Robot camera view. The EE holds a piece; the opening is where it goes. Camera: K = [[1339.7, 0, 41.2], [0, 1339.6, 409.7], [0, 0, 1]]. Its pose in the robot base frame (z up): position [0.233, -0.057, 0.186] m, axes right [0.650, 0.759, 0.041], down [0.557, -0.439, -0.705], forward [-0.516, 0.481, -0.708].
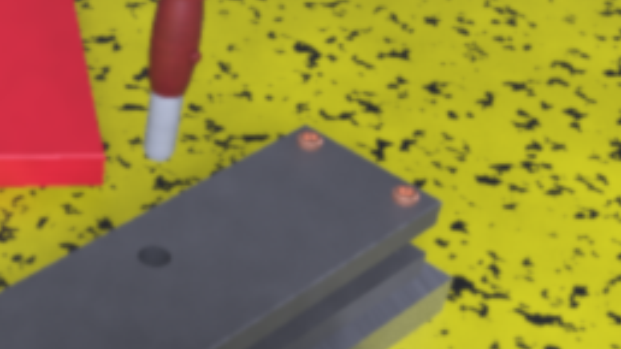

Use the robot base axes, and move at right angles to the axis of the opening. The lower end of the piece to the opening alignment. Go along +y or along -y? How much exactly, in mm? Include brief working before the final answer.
Move right ≈ 1.7 mm, along [0.75, 0.66, 0.00]
Move to the far side ≈ -0.7 mm, along [-0.66, 0.75, 0.00]
y: 1.7 × 0.66 + -0.7 × 0.75 = 0.6 mm
Answer: 0.6 mm +y
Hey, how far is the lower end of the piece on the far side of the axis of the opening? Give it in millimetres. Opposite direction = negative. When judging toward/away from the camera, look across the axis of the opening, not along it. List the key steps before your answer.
Tip at [157, 153], opening at [154, 256]
Gap along the axis ≈ 22.2 mm
Pushed straight in, it lands at [145, 252]
Its miss has a component of 2.4 px to the far side
Scale that way ≈ 3.31 px/mm
Offset = 2.4 / 3.31 = 0.7 mm
Answer: 0.7
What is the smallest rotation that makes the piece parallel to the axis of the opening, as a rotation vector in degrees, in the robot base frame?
[1, -1, 0]
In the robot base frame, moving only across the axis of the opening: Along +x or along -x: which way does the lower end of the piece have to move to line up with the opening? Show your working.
Move right ≈ 1.7 mm, along [0.75, 0.66, 0.00]
Move to the far side ≈ -0.7 mm, along [-0.66, 0.75, 0.00]
x: 1.7 × 0.75 + -0.7 × -0.66 = 1.7 mm
Answer: +x
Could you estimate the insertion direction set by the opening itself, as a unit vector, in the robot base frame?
[0.00, 0.00, -1.00]
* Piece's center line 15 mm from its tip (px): [169, 79]
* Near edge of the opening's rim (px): [153, 266]
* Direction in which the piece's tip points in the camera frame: [-0.07, 0.70, 0.71]
